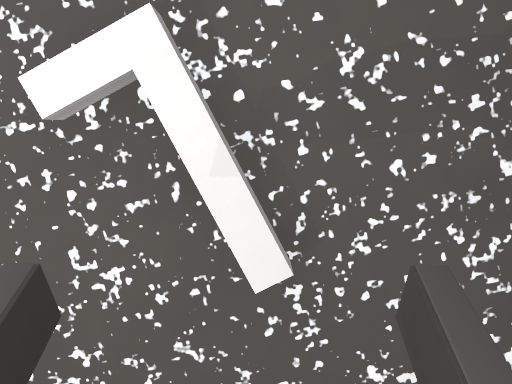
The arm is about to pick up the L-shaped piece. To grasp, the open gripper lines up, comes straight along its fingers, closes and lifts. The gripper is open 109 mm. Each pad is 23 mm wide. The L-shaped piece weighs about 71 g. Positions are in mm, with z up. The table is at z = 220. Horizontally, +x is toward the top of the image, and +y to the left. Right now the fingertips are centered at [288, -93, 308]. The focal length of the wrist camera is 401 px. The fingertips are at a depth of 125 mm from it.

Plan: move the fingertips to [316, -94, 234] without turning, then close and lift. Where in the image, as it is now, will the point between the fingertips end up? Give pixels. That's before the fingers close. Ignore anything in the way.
[239, 174]

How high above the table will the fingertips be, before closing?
14 mm

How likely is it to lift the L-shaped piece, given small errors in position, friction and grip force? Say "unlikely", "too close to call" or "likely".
too close to call
